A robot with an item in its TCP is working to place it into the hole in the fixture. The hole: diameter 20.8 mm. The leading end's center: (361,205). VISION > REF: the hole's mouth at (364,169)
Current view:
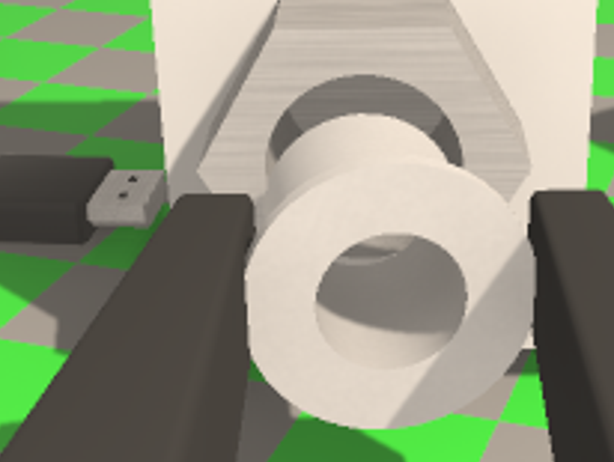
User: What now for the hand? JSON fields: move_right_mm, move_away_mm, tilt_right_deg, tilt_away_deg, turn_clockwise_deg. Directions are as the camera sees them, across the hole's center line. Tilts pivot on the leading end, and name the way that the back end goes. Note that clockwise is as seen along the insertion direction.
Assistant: {"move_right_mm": 0.2, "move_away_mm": -1.2, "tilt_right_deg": -8, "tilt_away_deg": 0, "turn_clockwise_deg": 0}
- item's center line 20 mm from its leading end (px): (389,297)
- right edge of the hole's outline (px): (463,173)
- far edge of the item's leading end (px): (358,291)
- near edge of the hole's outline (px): (367,74)
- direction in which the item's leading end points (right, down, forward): [-0.15, -0.47, 0.87]
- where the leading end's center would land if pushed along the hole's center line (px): (362,179)
